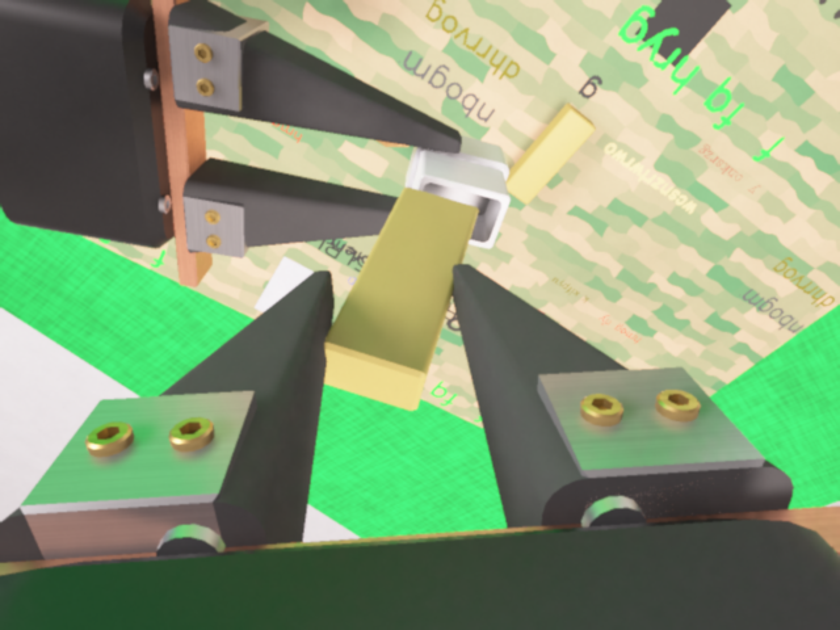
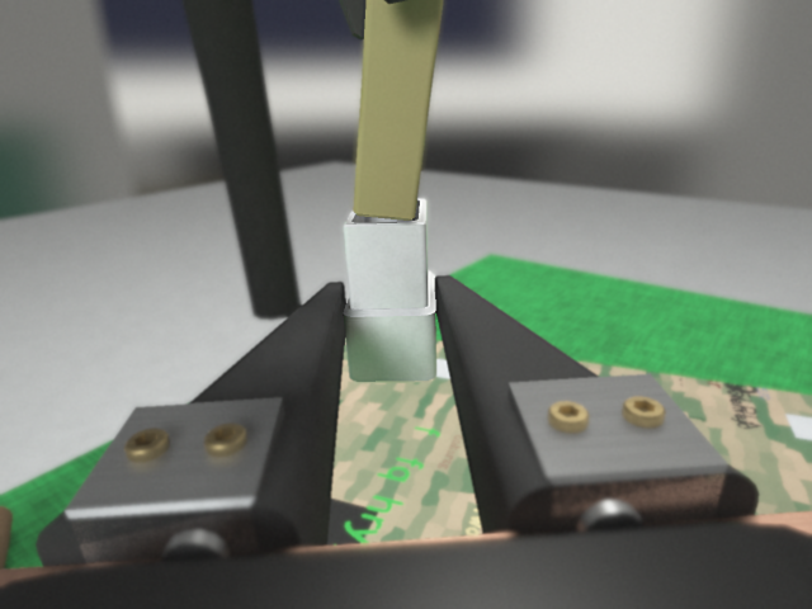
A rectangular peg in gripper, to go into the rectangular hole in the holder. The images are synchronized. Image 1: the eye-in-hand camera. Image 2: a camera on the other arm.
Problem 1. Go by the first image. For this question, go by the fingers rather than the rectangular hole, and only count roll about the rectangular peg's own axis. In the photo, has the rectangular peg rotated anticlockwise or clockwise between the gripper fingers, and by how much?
It has rotated 11° clockwise between the fingers.

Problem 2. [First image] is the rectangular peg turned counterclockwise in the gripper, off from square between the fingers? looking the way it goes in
no

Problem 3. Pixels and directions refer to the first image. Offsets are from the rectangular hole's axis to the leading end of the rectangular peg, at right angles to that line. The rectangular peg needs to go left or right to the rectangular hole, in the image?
Right

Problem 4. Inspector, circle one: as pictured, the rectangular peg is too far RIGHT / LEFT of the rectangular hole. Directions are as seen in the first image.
Left

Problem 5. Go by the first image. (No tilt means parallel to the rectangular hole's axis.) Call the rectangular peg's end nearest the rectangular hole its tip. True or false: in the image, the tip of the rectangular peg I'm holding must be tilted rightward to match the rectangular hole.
False

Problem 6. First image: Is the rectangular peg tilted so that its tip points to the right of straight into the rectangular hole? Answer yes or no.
yes

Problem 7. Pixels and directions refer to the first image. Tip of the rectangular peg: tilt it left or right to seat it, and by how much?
Left by 13°

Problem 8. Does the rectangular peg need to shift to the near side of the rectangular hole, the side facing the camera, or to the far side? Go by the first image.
far

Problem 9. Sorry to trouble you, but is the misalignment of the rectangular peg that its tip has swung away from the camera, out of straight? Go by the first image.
No

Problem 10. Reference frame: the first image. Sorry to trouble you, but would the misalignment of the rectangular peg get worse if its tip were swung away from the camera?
No

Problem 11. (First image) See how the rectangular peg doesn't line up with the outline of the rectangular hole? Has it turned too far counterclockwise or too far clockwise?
counterclockwise

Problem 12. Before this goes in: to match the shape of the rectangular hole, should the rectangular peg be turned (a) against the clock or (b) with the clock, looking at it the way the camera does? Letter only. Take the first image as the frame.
b

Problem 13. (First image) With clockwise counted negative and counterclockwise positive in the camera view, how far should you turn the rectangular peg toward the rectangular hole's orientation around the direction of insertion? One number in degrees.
-3°
